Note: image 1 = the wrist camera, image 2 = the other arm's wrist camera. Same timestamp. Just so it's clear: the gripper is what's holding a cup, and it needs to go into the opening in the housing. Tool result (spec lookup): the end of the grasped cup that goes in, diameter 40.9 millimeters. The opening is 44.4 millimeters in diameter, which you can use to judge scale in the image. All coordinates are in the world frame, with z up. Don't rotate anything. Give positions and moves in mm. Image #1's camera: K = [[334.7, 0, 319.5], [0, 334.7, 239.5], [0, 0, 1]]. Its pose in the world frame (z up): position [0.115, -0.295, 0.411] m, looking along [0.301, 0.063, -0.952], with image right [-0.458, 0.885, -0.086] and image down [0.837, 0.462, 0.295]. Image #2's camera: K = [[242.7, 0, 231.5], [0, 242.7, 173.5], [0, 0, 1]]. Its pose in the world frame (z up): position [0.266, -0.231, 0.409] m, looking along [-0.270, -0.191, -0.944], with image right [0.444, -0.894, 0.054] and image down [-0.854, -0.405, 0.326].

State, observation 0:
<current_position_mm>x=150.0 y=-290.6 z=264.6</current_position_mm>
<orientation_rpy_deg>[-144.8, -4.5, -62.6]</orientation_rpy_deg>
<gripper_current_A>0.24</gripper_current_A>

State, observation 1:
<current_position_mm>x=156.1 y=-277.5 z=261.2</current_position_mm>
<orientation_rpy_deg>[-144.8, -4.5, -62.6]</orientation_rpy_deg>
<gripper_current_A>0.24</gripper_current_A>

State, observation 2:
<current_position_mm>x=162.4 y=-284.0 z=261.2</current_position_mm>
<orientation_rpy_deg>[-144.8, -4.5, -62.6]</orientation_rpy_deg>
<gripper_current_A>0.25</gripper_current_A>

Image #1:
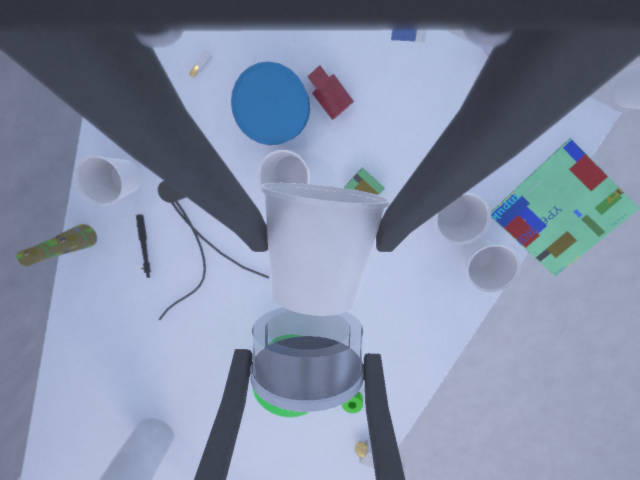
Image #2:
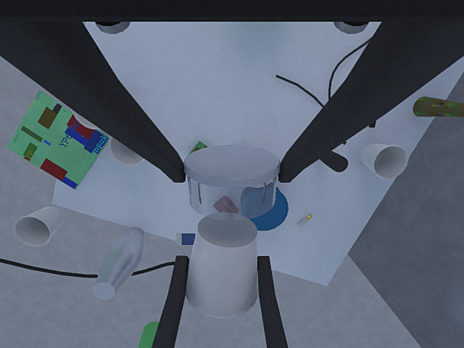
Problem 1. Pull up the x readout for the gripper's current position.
162.4

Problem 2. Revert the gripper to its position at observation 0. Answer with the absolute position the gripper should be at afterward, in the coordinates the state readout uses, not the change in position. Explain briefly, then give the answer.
Now at x=162.4 y=-284.0 z=261.2
Move by x=-12.4 y=-6.6 z=3.4
x: 162.4 - 12.4 = 150.0
y: -284.0 - 6.6 = -290.6
z: 261.2 + 3.4 = 264.6
=> x=150.0 y=-290.6 z=264.6
